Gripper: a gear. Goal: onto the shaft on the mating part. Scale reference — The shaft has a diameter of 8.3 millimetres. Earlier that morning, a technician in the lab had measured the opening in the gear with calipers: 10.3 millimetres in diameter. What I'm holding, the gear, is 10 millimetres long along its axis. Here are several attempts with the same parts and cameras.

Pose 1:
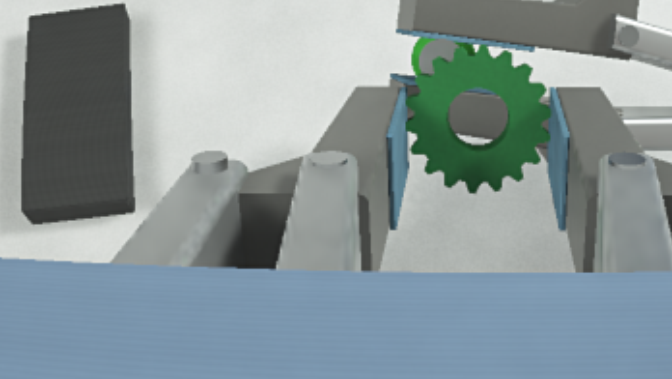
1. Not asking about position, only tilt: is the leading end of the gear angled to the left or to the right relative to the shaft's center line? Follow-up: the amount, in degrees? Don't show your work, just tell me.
2 degrees right
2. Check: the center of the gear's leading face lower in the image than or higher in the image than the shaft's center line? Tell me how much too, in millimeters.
9.1 mm lower
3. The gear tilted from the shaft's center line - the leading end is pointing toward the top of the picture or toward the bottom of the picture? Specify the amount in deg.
1 degree up
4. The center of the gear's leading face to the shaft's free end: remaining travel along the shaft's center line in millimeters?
Can't tell exactly when looking along the axis: probably 4 to 21 mm. A side view would settle it.

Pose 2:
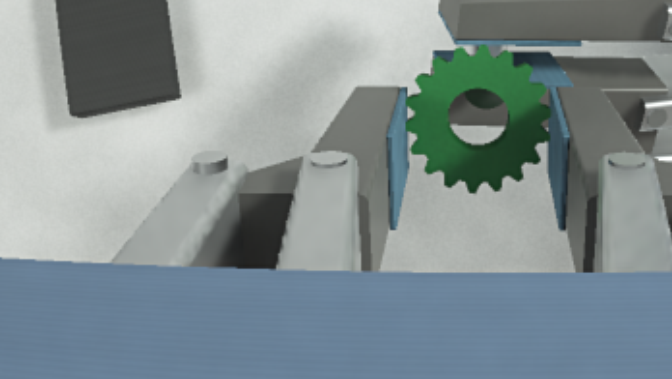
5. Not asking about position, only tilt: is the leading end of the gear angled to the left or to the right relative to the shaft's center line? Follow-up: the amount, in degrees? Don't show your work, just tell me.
0 degrees
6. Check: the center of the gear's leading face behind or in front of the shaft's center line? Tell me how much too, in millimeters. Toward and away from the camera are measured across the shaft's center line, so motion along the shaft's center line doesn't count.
2.6 mm behind
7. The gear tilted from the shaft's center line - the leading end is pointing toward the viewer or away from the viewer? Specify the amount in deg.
24 degrees away
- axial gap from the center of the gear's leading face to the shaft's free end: 5.0 mm

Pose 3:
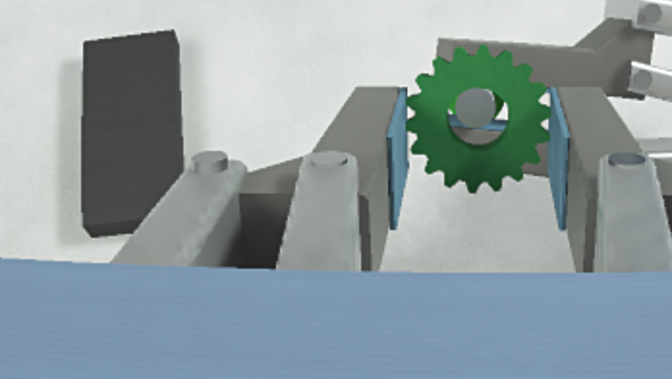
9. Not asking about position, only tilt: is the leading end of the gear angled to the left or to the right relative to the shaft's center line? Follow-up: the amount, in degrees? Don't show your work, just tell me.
0 degrees
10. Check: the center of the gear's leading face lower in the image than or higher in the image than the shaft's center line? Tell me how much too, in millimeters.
0.9 mm higher
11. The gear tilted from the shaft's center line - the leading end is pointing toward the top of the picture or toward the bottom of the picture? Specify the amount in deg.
0 degrees
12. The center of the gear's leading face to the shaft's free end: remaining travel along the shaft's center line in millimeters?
Can't tell exactly when looking along the axis: probably 23 to 42 mm. A side view would settle it.

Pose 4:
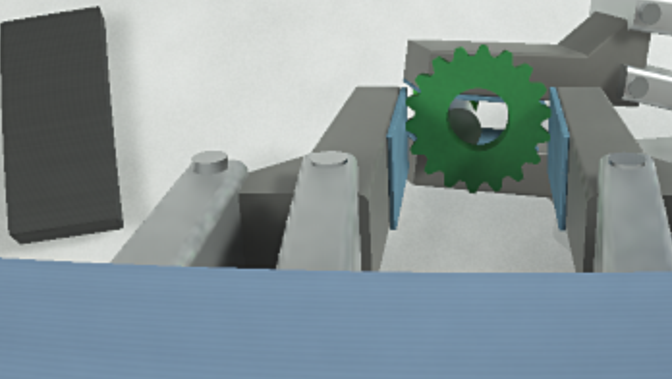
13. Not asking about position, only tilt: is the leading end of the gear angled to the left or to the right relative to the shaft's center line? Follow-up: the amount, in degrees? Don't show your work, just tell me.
5 degrees right
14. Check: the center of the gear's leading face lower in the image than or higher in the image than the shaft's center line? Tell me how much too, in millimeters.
3.5 mm higher
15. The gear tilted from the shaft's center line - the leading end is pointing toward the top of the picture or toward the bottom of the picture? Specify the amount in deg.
6 degrees down
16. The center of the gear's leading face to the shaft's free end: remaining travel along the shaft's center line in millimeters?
Can't tell exactly when looking along the axis: probably 1 to 17 mm. A side view would settle it.
